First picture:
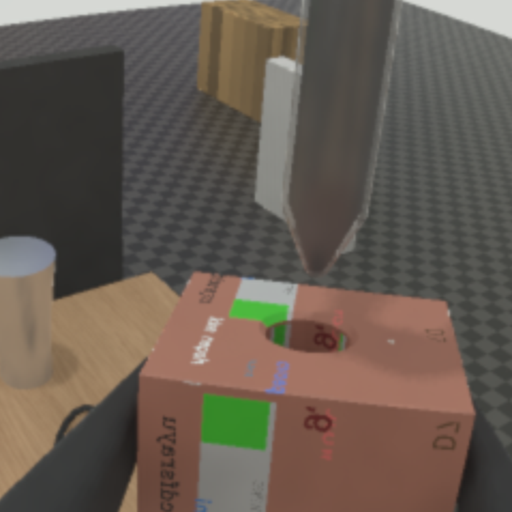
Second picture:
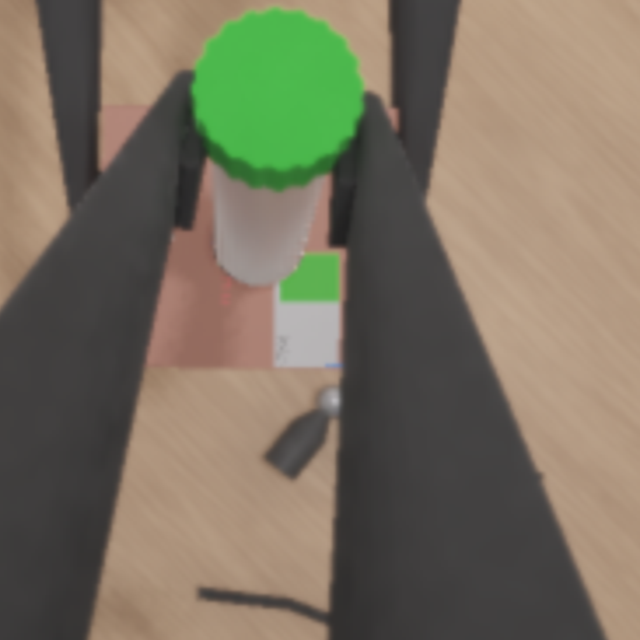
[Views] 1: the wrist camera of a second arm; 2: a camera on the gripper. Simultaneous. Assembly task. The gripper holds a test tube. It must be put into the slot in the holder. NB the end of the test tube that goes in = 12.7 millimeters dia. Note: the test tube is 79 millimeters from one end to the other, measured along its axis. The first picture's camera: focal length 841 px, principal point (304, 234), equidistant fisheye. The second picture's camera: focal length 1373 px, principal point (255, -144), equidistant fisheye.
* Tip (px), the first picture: (315, 271)
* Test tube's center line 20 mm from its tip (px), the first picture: (331, 155)
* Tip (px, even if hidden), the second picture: (257, 257)
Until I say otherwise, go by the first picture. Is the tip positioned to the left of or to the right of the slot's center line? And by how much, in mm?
0 mm
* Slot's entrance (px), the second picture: (255, 242)
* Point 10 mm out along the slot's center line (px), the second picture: (258, 246)
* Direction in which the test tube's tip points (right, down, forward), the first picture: [-0.10, 0.83, 0.55]
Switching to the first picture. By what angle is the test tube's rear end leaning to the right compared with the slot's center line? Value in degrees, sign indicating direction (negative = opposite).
1
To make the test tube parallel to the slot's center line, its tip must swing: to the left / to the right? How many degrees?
1° right
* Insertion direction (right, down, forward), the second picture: [-0.04, 0.21, 0.98]
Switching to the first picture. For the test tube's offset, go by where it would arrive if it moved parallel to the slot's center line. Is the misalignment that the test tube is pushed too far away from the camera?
Yes
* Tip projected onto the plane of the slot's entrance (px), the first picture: (309, 326)
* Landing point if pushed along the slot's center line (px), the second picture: (255, 252)
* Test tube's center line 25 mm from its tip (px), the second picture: (262, 219)
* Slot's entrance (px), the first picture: (308, 330)
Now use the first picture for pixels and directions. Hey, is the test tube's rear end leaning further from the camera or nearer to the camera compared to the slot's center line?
Nearer
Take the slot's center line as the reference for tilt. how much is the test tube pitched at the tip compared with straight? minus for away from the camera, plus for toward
-16°
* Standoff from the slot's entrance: 9 mm
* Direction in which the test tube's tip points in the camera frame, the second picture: [-0.02, 0.47, 0.88]
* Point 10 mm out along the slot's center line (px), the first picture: (315, 270)
